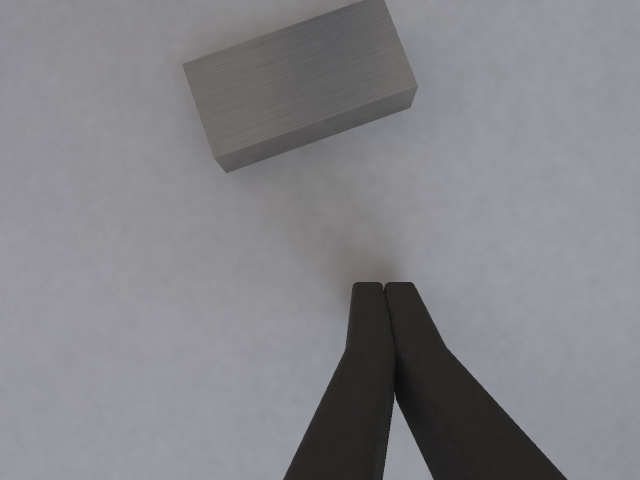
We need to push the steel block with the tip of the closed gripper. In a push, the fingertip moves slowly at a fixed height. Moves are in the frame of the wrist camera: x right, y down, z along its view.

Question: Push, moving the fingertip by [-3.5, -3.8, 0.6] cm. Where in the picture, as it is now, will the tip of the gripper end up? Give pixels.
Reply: [229, 142]

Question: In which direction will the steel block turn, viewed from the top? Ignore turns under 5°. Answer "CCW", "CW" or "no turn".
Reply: CW
